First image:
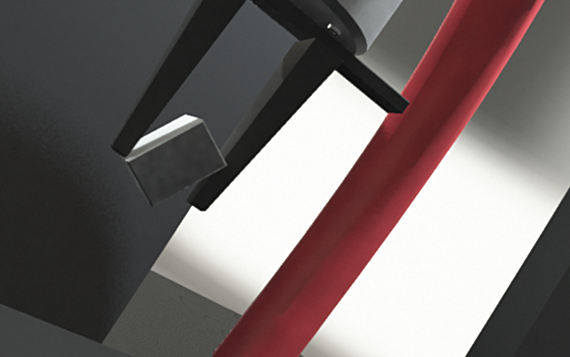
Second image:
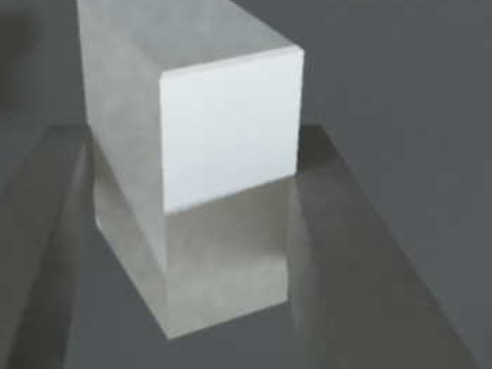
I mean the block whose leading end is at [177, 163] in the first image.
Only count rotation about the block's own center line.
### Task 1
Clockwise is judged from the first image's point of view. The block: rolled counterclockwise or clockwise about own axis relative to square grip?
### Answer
Clockwise
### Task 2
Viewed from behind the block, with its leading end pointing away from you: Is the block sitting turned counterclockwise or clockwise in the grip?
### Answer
Counterclockwise
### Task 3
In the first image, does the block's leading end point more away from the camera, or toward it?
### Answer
Toward
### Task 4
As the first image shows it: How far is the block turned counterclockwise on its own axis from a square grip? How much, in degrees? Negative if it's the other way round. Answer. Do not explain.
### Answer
-25
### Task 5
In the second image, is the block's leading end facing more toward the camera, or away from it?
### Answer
Away
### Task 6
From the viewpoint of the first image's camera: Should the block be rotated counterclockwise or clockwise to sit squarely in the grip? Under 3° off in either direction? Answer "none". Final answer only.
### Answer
Counterclockwise
